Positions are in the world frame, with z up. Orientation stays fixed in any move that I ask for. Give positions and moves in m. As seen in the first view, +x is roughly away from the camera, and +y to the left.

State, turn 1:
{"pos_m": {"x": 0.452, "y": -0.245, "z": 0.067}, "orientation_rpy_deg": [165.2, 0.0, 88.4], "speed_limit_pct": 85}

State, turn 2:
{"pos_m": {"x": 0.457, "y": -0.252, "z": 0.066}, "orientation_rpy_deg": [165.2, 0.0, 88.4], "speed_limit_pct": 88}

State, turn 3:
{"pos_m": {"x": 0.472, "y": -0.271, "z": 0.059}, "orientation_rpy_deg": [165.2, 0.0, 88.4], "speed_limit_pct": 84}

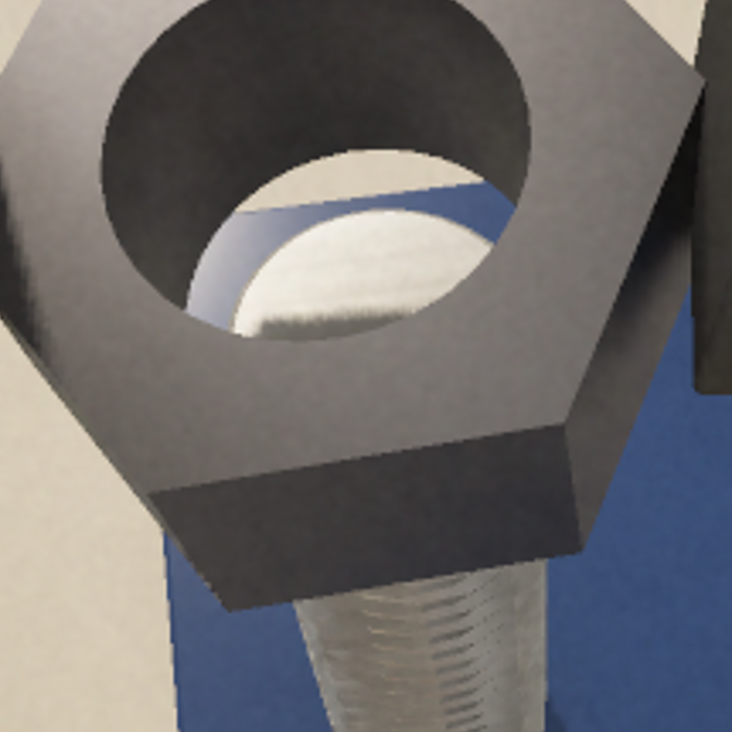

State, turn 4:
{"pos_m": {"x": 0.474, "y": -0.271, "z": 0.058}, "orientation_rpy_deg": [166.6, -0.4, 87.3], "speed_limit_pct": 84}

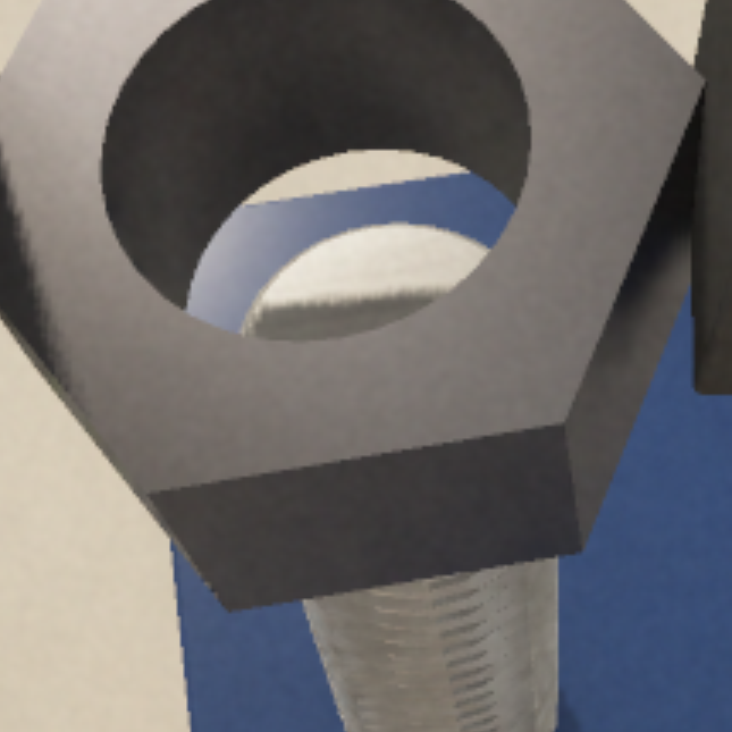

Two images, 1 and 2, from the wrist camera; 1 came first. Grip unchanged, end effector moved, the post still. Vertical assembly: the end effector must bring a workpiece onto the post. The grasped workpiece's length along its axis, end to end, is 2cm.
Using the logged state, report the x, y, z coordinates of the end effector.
{"x": 0.474, "y": -0.271, "z": 0.058}
